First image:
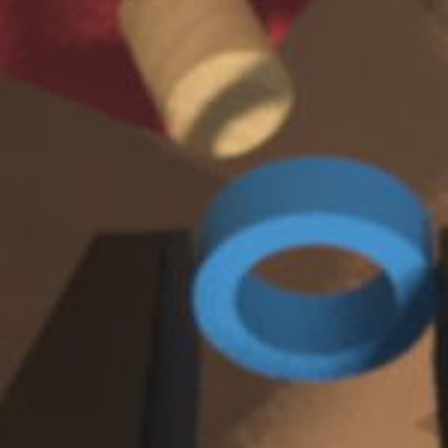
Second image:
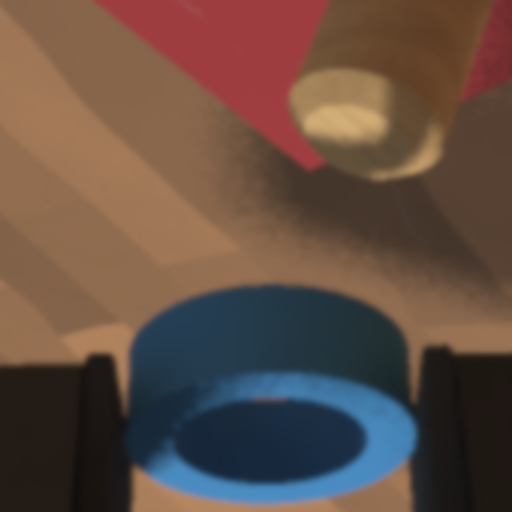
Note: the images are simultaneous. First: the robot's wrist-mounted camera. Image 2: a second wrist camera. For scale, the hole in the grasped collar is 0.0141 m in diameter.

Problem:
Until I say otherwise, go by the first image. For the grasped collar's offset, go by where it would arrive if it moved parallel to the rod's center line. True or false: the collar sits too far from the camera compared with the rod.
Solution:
False

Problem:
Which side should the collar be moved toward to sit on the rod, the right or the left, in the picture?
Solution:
left

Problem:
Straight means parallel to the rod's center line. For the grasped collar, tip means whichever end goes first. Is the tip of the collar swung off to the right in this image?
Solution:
Yes.

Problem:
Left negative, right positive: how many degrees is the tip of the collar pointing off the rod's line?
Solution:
19°
